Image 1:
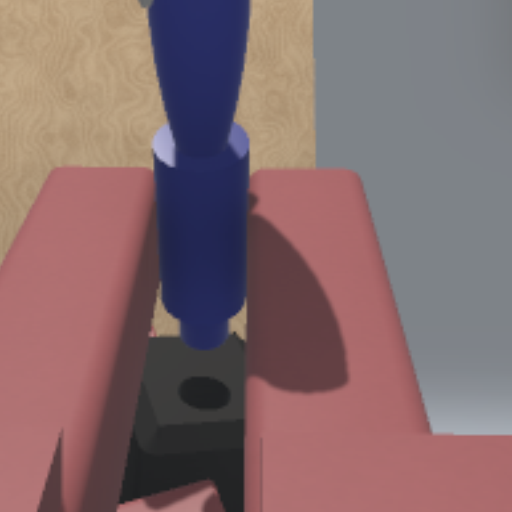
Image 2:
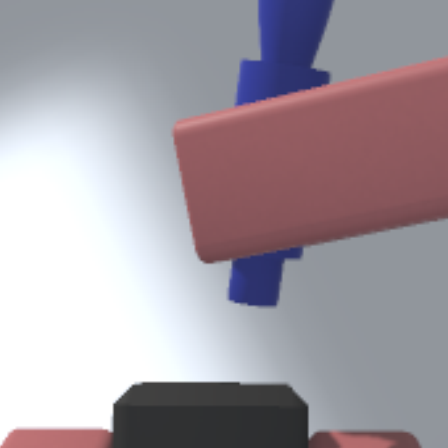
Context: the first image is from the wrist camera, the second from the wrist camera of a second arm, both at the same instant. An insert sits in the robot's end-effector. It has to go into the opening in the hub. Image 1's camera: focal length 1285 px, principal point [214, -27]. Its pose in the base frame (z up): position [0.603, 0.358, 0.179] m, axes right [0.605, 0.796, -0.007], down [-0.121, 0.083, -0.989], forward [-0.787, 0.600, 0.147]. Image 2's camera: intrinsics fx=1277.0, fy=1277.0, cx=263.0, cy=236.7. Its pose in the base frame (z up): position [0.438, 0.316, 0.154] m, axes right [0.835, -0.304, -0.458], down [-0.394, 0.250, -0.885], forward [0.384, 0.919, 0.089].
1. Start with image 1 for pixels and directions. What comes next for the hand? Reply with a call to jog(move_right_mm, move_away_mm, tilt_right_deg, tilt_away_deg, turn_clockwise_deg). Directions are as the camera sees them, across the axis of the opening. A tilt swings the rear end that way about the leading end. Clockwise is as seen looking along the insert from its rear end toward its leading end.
jog(1.0, 1.5, 7, 11, 0)
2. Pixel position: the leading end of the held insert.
[204, 332]
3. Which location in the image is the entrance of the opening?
[204, 392]
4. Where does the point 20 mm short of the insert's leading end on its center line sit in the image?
[201, 185]
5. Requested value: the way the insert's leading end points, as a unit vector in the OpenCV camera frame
[0.01, 0.88, 0.47]
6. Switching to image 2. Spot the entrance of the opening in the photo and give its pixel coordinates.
[241, 383]
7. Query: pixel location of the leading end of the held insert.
[252, 302]
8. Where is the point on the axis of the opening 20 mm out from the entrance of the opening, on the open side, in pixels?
[243, 200]
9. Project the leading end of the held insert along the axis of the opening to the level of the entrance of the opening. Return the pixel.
[251, 384]
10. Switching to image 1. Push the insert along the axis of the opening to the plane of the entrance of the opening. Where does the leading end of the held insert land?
[194, 399]
